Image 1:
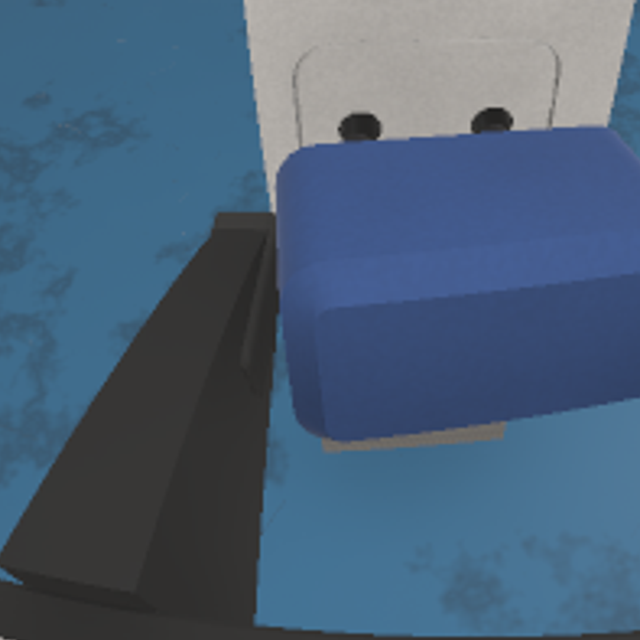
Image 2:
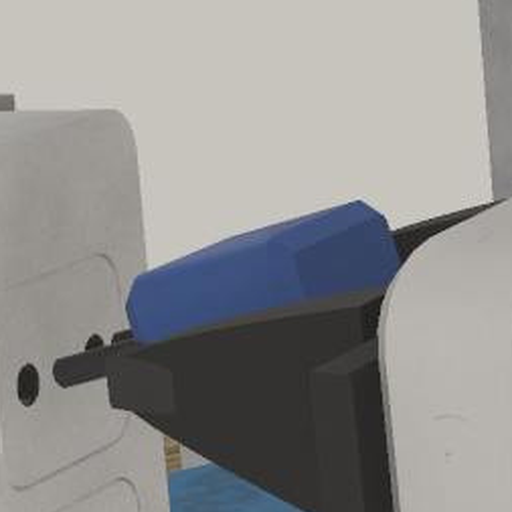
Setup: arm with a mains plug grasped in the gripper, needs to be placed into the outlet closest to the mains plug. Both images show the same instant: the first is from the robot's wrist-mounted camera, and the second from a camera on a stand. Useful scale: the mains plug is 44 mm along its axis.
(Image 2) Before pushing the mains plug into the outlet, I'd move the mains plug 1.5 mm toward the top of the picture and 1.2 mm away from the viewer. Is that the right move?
No. That move goes the wrong way. Tilt the mains plug's tail end 15.1 degrees toward the bottom of the picture, pivoting on its tip. Shift the mains plug 1.5 mm toward the bottom of the picture and 1.2 mm away from the viewer. Then push it straight in.
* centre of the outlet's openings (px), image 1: [426, 126]
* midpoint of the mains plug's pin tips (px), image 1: [425, 141]
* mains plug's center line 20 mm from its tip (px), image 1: [455, 218]
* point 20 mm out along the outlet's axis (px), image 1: [442, 229]
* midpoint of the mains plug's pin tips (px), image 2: [88, 360]
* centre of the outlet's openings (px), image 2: [62, 369]
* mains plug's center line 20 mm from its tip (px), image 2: [206, 328]
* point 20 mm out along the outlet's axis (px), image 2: [180, 374]
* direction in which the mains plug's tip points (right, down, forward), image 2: [-0.84, 0.27, 0.48]
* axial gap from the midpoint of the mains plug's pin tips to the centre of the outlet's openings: 5.2 mm
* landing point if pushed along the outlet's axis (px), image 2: [58, 359]
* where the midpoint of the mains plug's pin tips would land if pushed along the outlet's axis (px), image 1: [421, 117]
